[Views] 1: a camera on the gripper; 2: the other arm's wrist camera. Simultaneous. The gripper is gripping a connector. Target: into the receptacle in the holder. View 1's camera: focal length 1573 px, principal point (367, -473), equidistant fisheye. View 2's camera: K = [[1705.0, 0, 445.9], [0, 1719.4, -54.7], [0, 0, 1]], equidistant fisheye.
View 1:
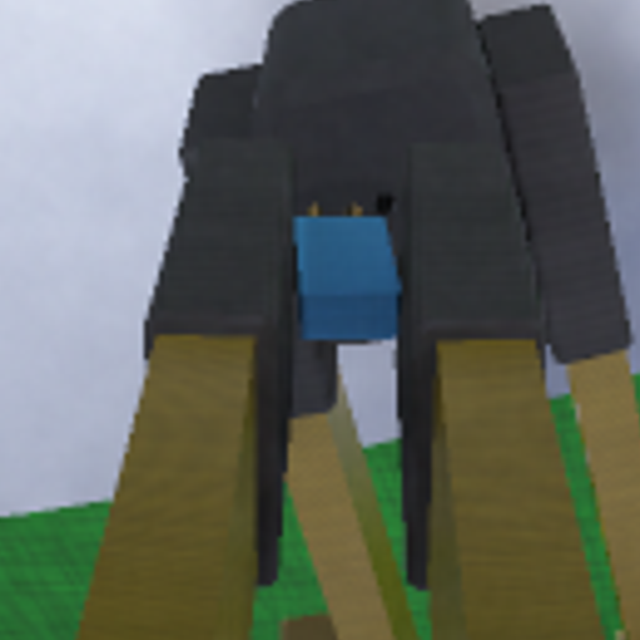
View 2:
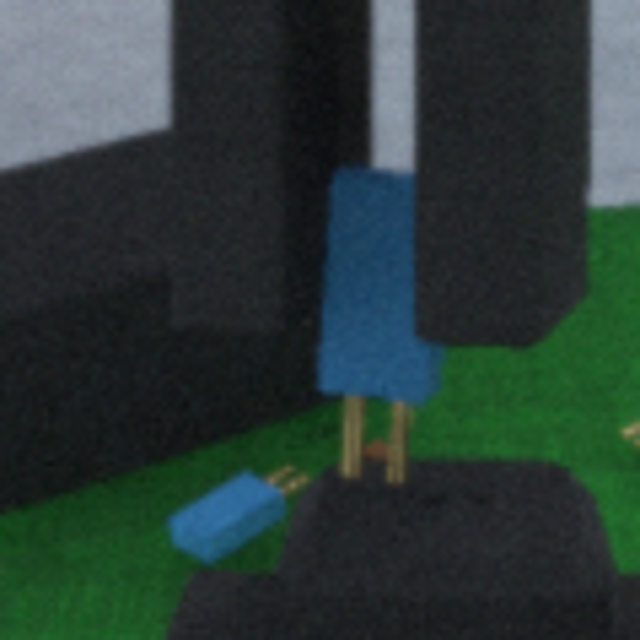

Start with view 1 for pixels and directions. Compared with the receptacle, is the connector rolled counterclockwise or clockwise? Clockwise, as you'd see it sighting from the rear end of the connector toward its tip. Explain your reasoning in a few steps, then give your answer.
Across its tip, its midline runs from (308, 211) to (360, 211)
Matched to the receptacle, that would run from (309, 216) to (359, 205)
So it's rolled about 13° clockwise
=> Clockwise
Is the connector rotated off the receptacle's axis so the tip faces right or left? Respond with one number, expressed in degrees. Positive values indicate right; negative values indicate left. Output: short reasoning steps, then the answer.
Tip at (334, 211)
20 mm back along its center line: (348, 303)
If it were straight, that would be at (330, 305)
The difference has a component of 17.9 px right
At about 12.32 px/mm, that's 17.9 / 12.32 = 1.5 mm
Its rear end leans asin(1.5 / 20) = 4° that way, so its tip points left
=> -4
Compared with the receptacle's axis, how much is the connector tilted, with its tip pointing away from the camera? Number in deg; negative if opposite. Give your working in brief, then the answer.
If it were straight, the connector would be seen about 24° from end-on
It's seen about 23° from end-on
Its rear end leans 24 - 23 = 1° towards the camera, so its tip points away from the camera
=> 1
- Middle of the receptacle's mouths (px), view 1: (401, 200)
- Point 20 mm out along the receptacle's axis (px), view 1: (408, 292)
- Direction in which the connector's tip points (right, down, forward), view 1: [-0.08, 0.04, 1.00]
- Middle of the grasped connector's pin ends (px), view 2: (373, 477)
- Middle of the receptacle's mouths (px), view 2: (459, 498)
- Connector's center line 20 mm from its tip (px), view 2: (392, 208)
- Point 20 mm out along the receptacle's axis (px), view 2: (459, 228)
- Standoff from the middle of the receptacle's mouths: 1.4 mm
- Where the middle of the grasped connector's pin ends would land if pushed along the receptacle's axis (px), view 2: (374, 495)
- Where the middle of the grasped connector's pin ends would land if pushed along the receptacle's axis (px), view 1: (334, 205)
